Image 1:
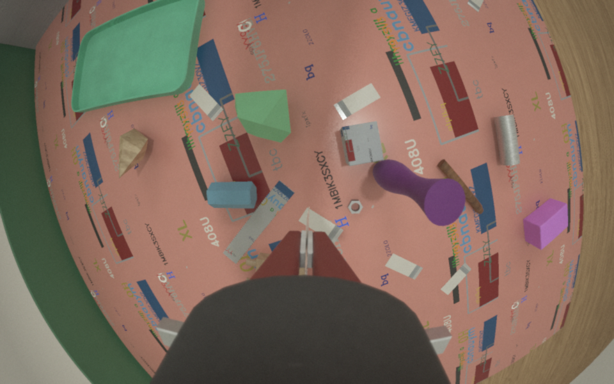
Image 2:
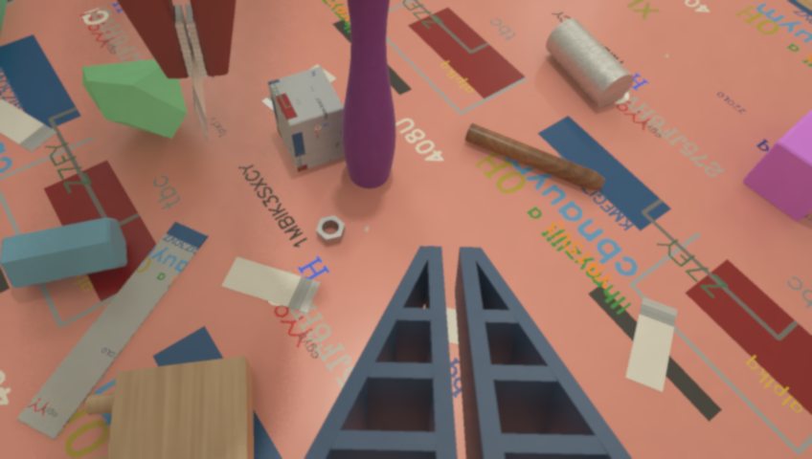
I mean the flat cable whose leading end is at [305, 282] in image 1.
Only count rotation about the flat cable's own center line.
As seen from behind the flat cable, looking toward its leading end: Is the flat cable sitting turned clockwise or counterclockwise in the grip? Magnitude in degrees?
Clockwise, 4 degrees
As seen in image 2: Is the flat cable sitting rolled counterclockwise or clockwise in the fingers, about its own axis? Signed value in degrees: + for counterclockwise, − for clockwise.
4
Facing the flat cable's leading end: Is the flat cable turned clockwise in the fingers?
No
